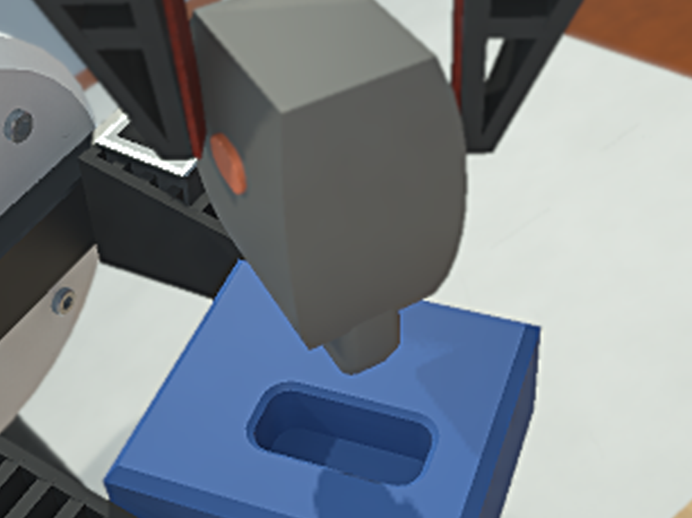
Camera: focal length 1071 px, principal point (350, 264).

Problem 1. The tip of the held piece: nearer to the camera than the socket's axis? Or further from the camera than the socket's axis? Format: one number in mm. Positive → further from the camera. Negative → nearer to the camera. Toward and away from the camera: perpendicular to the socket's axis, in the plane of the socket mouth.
+5

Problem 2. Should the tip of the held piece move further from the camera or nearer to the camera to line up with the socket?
nearer

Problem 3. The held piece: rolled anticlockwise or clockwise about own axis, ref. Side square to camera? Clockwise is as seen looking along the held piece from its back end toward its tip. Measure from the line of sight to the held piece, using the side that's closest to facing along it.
anticlockwise

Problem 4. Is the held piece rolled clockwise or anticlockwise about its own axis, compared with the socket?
clockwise

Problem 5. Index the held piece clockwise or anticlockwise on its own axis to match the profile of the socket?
anticlockwise

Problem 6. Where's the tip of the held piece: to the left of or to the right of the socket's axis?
right

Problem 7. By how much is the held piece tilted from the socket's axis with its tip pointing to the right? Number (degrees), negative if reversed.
-1

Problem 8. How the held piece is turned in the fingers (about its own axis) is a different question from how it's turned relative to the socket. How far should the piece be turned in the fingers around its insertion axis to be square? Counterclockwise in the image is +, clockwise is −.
-30°

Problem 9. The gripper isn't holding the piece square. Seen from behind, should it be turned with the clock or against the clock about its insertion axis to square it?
It should be turned with the clock.

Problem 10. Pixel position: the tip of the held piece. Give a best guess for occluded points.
(336, 320)

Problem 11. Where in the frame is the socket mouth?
(341, 432)

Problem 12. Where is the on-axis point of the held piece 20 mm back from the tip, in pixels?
(324, 189)

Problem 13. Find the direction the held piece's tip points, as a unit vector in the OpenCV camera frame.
[0.05, 0.70, 0.71]

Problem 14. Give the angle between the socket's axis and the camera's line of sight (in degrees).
37

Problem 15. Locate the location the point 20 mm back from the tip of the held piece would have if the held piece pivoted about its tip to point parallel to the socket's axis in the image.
(320, 188)

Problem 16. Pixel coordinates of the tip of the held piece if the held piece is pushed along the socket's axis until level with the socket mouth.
(345, 399)

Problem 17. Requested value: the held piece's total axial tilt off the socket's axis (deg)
1
